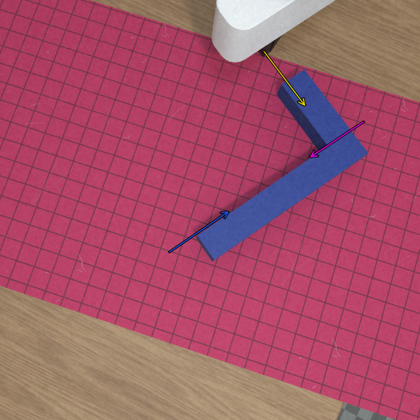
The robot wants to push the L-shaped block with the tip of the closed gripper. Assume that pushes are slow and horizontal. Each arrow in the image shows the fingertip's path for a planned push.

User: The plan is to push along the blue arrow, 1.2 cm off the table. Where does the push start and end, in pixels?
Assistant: From [169, 252] to [228, 211]

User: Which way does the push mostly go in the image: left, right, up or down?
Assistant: right

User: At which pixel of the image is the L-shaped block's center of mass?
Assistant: [290, 171]

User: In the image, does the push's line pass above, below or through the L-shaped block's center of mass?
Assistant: Through it

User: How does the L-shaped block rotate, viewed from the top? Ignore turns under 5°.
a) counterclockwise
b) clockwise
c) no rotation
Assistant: c
